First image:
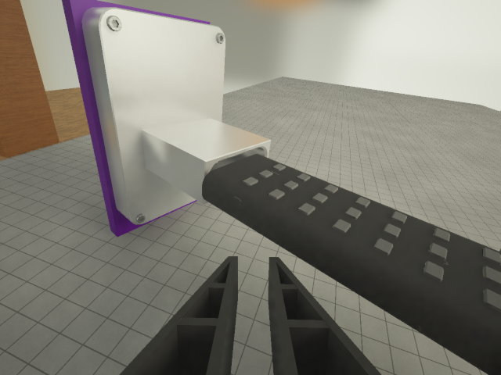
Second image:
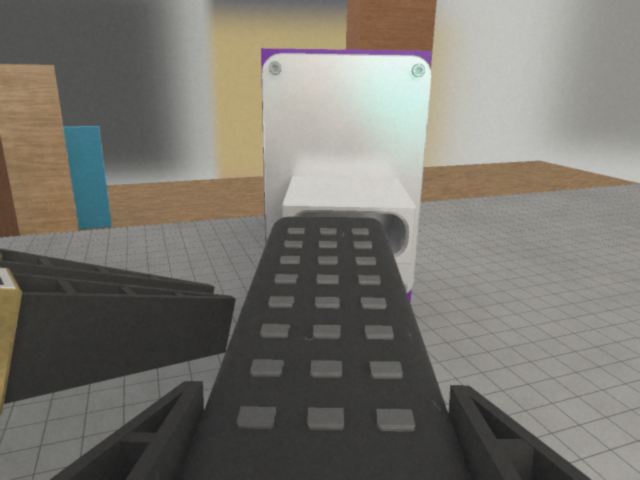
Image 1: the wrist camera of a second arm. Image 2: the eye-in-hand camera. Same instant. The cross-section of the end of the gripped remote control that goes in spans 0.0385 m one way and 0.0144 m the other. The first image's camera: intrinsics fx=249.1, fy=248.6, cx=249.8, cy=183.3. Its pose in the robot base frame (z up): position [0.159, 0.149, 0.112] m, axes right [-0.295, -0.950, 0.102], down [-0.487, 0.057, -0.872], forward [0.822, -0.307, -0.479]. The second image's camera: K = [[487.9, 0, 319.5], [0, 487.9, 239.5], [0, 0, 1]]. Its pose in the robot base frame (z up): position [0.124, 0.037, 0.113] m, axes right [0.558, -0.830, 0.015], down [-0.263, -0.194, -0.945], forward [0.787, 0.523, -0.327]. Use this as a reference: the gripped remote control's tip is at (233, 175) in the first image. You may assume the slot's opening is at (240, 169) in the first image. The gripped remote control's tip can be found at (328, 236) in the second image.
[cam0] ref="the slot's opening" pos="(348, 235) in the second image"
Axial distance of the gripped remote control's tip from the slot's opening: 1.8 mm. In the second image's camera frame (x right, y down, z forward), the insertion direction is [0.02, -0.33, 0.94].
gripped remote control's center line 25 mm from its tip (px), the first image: (279, 197)
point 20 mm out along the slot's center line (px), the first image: (275, 185)
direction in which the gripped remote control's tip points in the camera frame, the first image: [-0.76, -0.38, 0.53]
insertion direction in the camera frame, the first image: [-0.76, -0.38, 0.53]
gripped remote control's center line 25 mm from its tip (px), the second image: (327, 264)
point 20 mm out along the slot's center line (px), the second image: (350, 256)
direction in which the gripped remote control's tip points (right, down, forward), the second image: [0.02, -0.33, 0.94]
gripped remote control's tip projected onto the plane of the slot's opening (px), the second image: (328, 235)
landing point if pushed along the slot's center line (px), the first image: (230, 173)
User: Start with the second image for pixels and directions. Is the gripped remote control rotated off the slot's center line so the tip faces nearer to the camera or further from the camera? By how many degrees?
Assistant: 0°
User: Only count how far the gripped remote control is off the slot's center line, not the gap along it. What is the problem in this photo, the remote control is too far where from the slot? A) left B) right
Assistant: A
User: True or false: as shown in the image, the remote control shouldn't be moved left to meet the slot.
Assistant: True
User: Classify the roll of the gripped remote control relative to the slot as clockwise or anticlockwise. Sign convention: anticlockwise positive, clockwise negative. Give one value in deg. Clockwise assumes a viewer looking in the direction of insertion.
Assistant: +1
